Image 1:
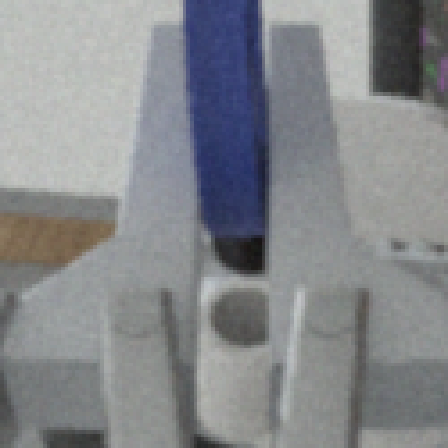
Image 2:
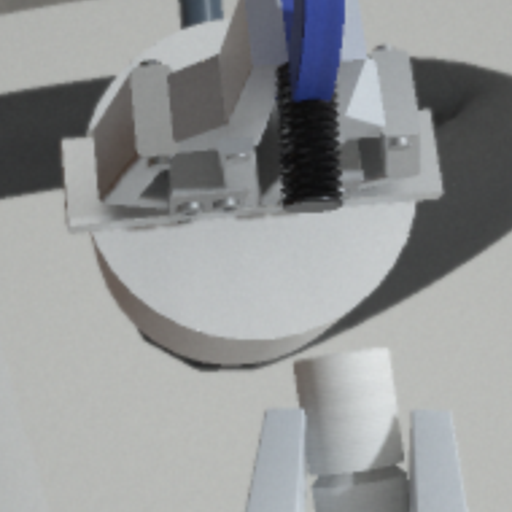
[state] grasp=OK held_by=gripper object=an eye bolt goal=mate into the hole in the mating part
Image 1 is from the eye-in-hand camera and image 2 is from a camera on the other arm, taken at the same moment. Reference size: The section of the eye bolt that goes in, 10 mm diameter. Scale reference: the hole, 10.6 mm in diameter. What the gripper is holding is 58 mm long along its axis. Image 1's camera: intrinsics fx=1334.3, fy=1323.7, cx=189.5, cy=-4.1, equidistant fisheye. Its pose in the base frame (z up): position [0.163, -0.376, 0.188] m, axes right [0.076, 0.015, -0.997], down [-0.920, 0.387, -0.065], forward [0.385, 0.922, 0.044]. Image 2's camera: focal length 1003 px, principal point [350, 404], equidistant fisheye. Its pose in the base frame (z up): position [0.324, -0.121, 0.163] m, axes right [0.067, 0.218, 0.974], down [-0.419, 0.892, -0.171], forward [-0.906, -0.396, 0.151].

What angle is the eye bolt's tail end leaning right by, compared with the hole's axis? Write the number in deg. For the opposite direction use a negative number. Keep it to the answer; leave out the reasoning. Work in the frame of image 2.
5
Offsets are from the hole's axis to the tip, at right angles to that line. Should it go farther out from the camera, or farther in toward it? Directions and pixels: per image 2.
Farther in toward the camera, 4.6 mm.
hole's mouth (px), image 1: [246, 317]
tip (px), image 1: [251, 246]
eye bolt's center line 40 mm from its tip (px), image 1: [227, 17]
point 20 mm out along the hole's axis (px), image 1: [251, 232]
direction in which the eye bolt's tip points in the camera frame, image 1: [0.10, 0.74, 0.67]
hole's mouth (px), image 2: [340, 353]
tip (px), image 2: [312, 207]
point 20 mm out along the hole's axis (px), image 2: [320, 222]
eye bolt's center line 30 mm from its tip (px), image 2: [303, 27]
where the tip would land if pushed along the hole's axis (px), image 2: [334, 355]
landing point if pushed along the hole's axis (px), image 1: [246, 344]
